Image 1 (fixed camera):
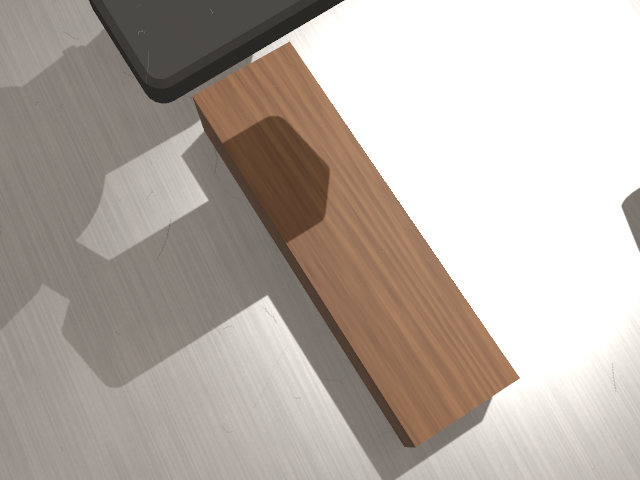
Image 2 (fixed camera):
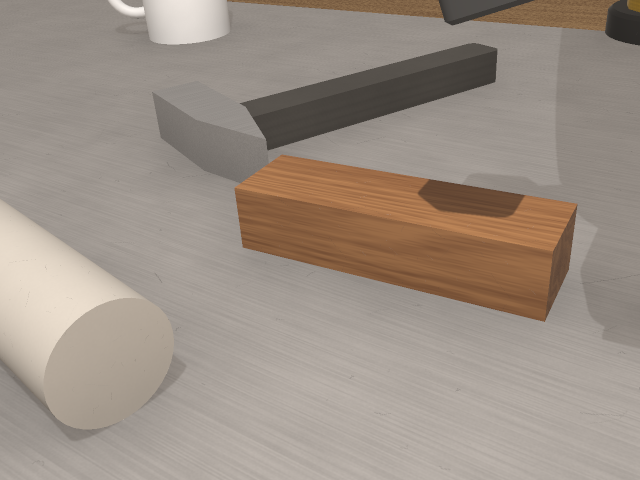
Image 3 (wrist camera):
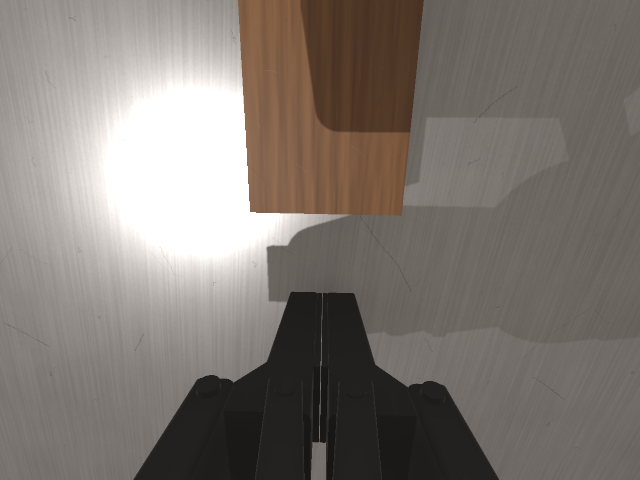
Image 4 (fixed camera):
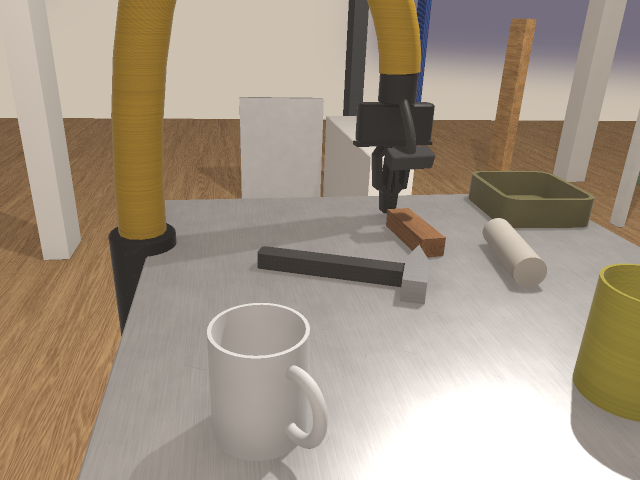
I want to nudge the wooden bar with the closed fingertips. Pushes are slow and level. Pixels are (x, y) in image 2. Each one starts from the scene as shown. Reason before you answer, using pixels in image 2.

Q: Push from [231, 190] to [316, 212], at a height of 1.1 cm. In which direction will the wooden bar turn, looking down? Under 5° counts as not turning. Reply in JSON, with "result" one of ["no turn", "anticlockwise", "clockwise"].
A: Center of mass: [396, 227]
The line of the push goes through the center of mass.
That leaves almost no lever to turn it.
Answer: {"result": "no turn"}

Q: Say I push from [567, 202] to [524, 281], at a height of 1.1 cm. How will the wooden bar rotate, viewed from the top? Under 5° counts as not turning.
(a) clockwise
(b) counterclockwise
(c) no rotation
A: Center of mass: [396, 227]
Looking along the push, its line passes 5.4 cm left of the center of mass.
Pushing on the left turns it clockwise.
Answer: a

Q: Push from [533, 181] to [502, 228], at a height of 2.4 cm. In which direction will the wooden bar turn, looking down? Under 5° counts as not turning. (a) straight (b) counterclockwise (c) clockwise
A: Center of mass: [396, 227]
Looking along the push, its line passes 4.2 cm left of the center of mass.
Pushing on the left turns it clockwise.
Answer: c
